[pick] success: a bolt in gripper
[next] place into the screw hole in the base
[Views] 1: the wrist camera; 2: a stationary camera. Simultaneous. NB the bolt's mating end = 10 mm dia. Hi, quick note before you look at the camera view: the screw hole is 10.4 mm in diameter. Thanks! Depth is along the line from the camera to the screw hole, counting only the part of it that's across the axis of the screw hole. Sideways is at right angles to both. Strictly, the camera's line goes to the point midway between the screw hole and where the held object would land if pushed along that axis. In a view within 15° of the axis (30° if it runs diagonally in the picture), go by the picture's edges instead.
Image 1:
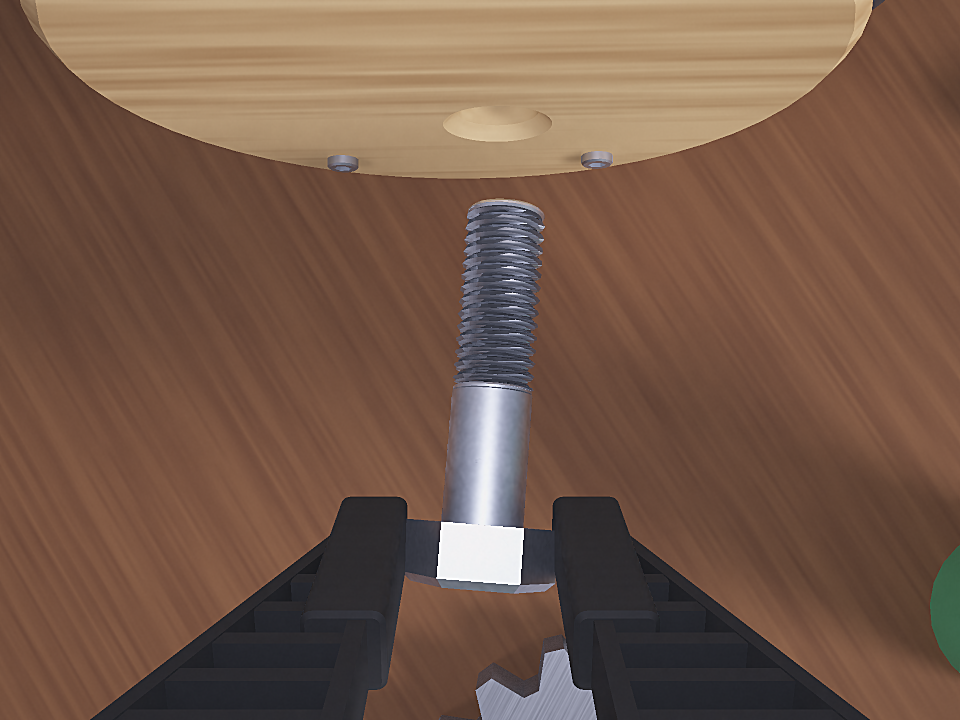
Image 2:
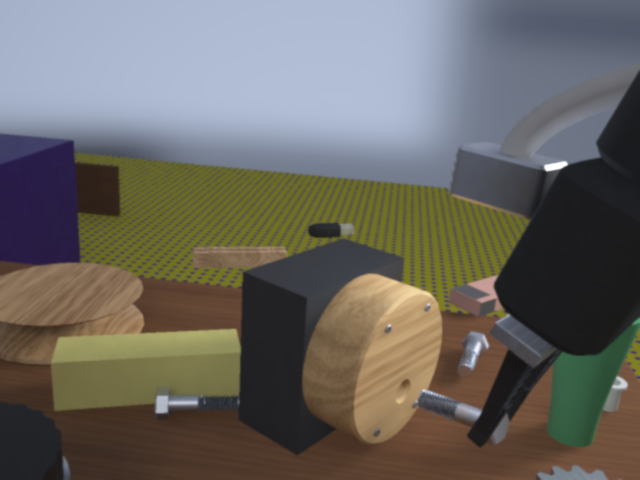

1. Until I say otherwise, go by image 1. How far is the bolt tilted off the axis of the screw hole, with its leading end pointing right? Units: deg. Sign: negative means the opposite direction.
4

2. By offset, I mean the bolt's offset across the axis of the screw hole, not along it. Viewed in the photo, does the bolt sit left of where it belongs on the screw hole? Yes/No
No

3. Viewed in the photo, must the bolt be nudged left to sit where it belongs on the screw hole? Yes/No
Yes

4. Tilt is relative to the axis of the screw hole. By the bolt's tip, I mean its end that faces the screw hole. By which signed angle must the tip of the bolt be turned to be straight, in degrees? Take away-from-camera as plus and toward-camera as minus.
-7°

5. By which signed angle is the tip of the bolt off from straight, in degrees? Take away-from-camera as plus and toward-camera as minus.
+7°

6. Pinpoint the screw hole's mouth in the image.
(497, 124)

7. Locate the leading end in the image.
(506, 212)

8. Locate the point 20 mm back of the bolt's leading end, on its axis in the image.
(494, 368)

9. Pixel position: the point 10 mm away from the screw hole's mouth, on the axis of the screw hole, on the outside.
(497, 202)

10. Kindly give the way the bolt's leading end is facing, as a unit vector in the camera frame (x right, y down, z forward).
[0.08, -0.98, 0.18]

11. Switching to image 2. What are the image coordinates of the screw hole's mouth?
(403, 391)

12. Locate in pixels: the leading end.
(422, 398)

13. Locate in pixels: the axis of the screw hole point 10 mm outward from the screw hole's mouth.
(419, 398)

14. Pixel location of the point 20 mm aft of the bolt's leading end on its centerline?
(455, 410)

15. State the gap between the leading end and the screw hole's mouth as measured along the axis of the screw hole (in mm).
11.2

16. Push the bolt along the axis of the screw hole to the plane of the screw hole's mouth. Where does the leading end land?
(404, 390)

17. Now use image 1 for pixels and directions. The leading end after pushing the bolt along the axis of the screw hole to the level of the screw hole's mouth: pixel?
(506, 124)

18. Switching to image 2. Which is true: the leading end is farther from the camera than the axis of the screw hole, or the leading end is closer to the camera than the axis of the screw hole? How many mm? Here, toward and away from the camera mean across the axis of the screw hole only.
0.8 mm farther

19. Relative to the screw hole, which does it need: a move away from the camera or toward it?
toward
